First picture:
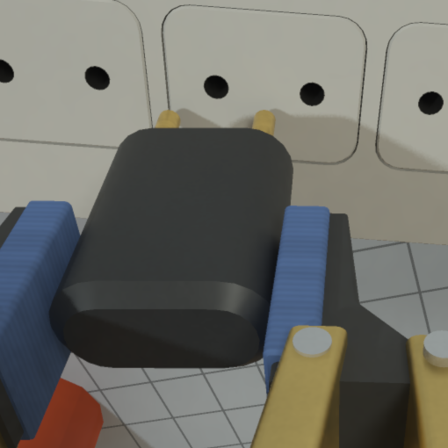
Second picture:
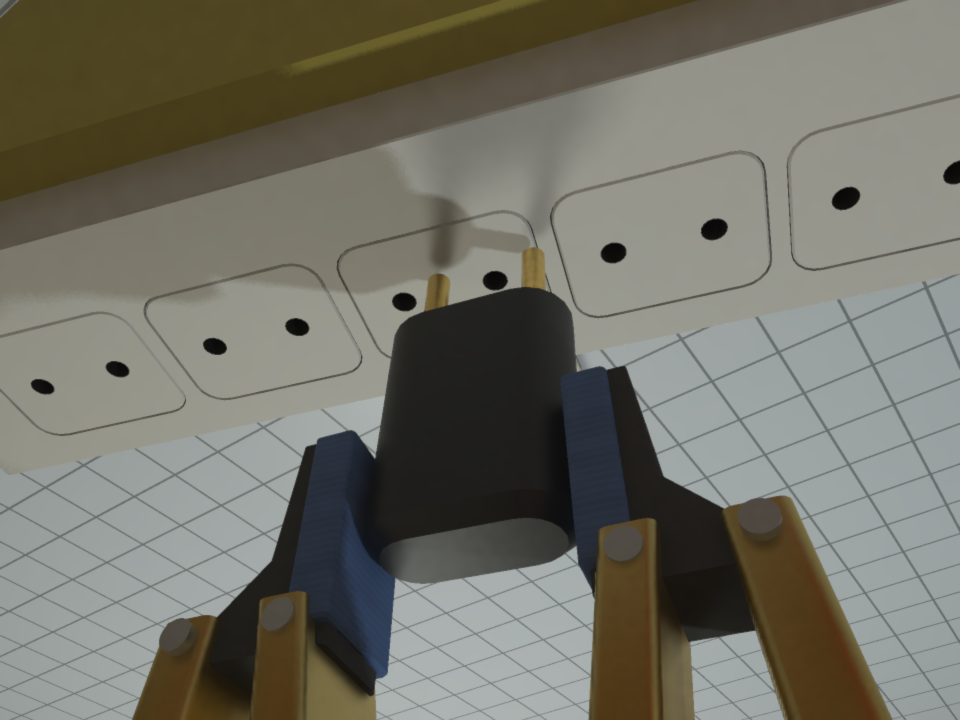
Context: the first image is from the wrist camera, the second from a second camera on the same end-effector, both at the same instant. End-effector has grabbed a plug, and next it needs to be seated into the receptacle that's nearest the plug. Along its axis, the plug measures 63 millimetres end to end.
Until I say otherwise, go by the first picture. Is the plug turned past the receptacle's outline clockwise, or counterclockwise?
counterclockwise
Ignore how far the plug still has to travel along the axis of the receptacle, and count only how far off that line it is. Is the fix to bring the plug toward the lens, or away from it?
Toward the lens, 7.7 mm.
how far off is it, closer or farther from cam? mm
farther, 7.7 mm
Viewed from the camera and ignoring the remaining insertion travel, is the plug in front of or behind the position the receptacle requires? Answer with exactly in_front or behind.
behind
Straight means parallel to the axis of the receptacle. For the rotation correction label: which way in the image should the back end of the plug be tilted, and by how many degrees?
Left, 2°
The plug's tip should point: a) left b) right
b
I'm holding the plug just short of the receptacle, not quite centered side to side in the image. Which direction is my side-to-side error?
Leftward.
